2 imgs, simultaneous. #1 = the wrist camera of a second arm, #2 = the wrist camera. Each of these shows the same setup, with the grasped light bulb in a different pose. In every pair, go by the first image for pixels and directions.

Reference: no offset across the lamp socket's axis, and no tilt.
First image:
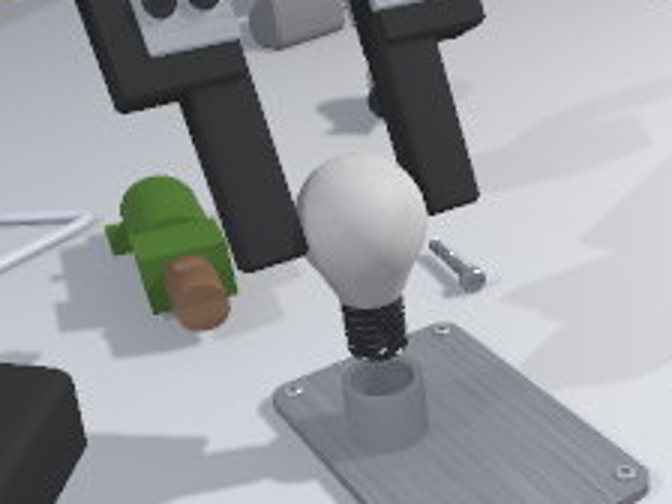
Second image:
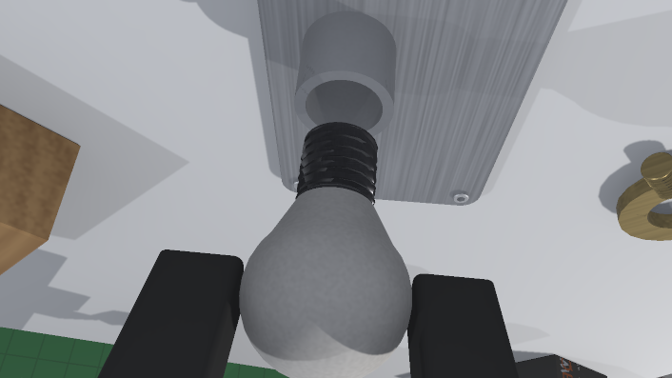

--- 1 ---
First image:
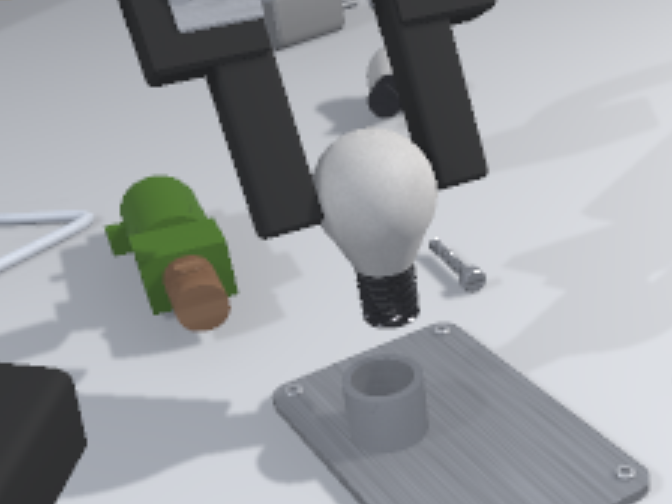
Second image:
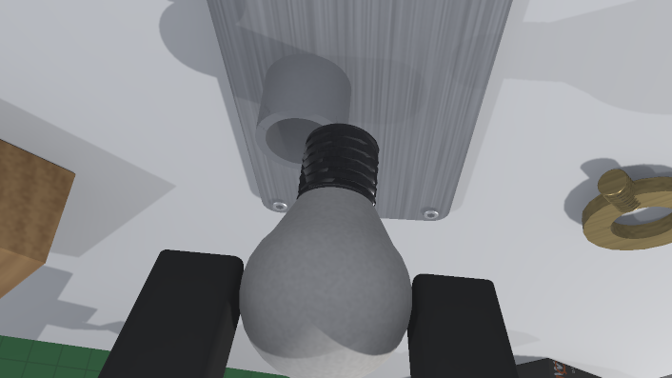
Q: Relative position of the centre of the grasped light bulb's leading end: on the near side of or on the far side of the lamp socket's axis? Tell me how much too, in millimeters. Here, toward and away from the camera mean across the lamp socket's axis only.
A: 13 mm to the far side
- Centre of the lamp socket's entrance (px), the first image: (382, 377)
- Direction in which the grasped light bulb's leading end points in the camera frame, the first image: [0.06, 0.79, 0.61]
